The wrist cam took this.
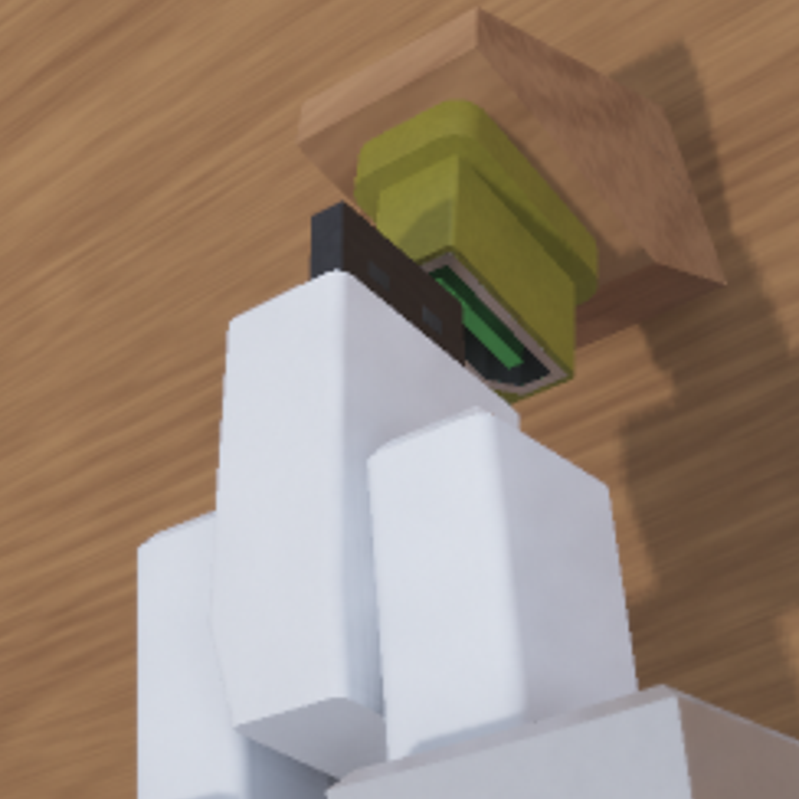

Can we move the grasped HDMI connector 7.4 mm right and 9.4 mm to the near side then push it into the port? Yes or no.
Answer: No. That move goes the wrong way. Tilt the grasped HDMI connector's rear end 5 deg left and 5 deg to the near side, pivoting on its tip. Move the grasped HDMI connector 7.4 mm right and 9.4 mm to the far side. Then slide it straight in.
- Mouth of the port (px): (475, 332)
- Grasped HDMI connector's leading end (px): (379, 263)
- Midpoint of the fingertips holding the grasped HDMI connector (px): (367, 507)
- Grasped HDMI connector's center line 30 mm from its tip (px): (380, 652)
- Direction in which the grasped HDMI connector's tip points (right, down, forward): [0.01, -0.76, 0.66]
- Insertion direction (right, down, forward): [0.09, -0.69, 0.72]
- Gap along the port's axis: 2.8 mm
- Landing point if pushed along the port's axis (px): (382, 236)
